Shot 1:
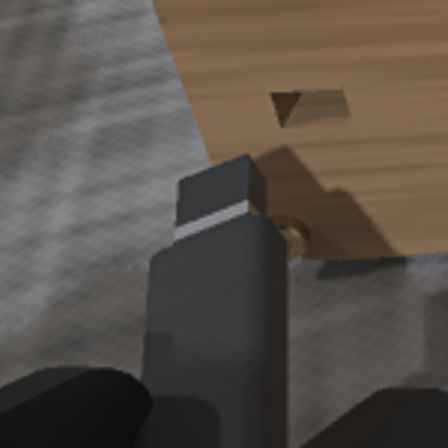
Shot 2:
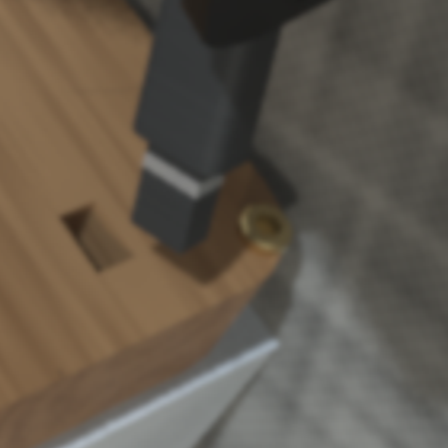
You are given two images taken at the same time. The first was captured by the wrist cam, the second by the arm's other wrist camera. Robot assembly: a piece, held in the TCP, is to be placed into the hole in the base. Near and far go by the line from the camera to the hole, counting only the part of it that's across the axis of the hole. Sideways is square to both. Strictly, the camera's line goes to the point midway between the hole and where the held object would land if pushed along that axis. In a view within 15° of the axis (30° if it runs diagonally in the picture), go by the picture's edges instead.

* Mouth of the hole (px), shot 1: [312, 109]
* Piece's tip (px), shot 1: [223, 178]
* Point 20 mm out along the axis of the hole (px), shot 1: [244, 228]
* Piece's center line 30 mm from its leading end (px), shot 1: [215, 390]
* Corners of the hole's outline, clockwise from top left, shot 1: [269, 93], [343, 88], [353, 124], [281, 129]
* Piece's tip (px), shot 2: [167, 231]
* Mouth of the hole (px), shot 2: [96, 236]
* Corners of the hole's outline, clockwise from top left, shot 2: [58, 216], [95, 201], [135, 256], [98, 273]
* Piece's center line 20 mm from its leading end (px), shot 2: [205, 79]
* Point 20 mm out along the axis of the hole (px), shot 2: [154, 136]
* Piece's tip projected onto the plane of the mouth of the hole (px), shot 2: [138, 276]
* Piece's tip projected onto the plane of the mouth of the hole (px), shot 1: [257, 122]

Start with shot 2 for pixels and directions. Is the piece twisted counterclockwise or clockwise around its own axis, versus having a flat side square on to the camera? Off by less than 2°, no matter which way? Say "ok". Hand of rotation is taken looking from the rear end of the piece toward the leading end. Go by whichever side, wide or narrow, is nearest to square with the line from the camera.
Clockwise

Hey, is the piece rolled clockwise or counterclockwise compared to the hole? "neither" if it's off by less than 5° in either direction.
Counterclockwise

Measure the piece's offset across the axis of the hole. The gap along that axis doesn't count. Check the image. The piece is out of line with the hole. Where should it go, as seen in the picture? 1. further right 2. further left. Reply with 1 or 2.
2

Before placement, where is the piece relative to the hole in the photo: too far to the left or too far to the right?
It's too far to the right.

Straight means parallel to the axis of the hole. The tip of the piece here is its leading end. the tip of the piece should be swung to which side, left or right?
left

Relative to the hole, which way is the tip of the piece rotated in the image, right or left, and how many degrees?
Right, 15 degrees

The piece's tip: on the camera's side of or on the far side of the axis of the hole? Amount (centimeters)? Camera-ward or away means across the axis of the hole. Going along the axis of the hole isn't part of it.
Camera's side, 0.18 cm

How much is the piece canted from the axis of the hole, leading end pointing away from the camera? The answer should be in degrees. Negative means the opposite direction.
-14
